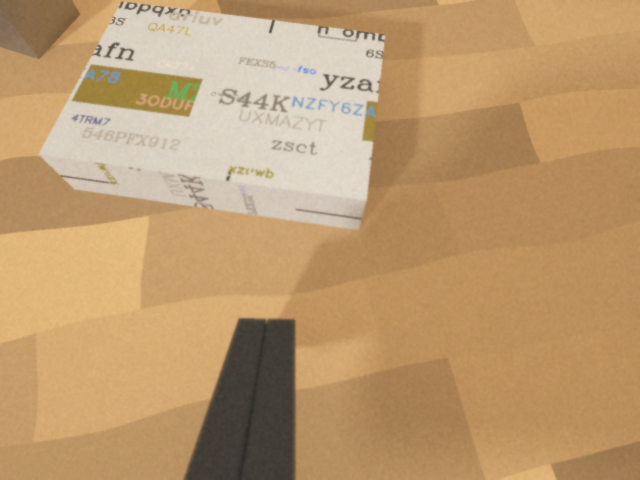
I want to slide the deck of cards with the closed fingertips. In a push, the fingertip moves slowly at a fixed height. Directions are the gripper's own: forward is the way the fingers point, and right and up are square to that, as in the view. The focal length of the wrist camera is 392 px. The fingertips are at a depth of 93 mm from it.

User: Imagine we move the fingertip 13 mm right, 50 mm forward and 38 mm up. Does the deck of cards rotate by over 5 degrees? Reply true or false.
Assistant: true

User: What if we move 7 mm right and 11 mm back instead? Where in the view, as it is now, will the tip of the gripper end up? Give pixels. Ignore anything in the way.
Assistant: [294, 381]

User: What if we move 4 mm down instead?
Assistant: [268, 358]

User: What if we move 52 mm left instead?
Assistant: [45, 341]

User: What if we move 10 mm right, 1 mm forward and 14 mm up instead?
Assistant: [313, 294]

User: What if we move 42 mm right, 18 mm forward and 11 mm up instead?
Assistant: [432, 268]
